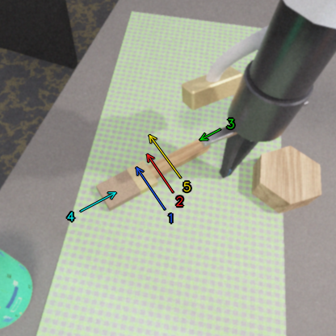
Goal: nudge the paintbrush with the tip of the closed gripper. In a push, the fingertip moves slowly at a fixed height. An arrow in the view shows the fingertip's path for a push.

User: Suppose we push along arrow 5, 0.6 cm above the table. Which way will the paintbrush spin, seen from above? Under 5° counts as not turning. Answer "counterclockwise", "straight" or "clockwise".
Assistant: counterclockwise
